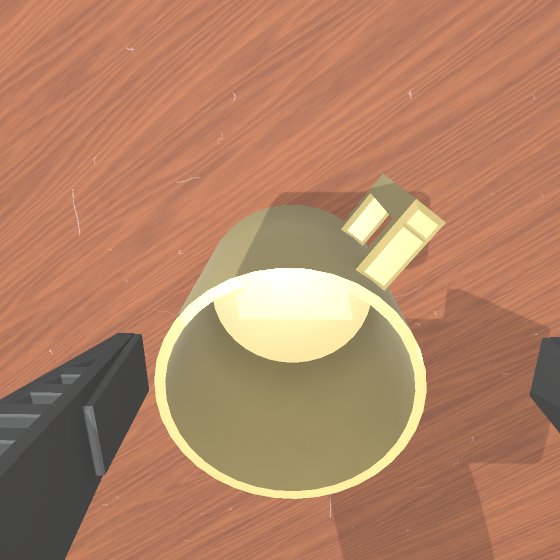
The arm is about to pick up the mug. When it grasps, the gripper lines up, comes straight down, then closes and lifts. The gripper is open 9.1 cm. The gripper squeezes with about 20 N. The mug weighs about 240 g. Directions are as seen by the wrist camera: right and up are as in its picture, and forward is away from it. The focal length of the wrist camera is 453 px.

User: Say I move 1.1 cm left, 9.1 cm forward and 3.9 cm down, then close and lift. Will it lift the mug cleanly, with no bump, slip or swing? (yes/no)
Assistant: no
